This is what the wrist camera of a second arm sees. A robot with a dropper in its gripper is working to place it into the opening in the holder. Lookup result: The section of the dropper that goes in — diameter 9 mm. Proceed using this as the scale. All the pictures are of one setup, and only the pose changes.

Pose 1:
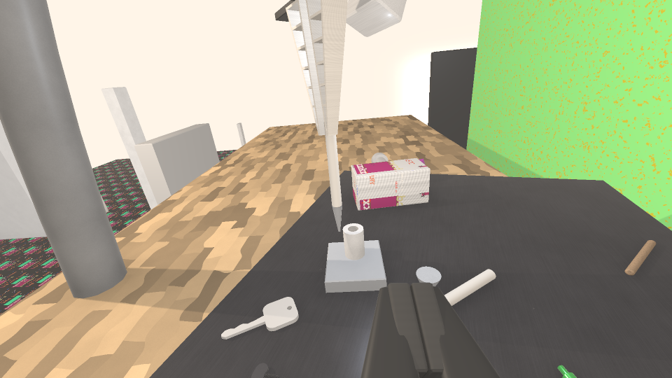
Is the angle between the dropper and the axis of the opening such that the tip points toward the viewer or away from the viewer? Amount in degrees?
toward, 6.1°
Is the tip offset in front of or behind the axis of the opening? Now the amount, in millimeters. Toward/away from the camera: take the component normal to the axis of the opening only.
in front, 5 mm
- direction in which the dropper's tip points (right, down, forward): [0.09, 0.95, 0.29]
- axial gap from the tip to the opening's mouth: 2 mm

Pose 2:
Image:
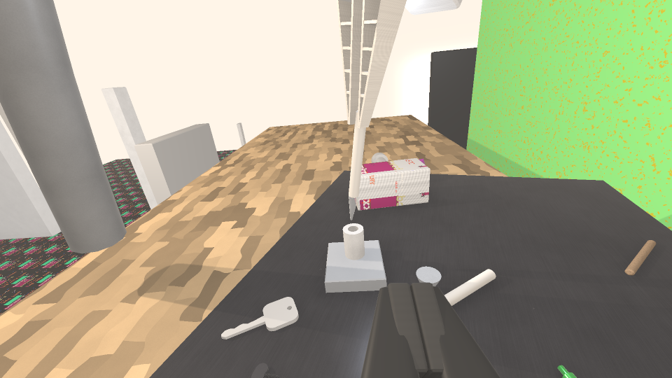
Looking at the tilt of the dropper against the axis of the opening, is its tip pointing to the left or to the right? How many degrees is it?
left, 8.5°
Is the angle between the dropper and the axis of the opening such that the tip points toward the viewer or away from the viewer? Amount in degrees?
away, 3.9°
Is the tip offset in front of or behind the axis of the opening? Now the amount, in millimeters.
behind, 1 mm
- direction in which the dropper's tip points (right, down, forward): [-0.06, 0.89, 0.46]
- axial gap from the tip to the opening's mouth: 10 mm
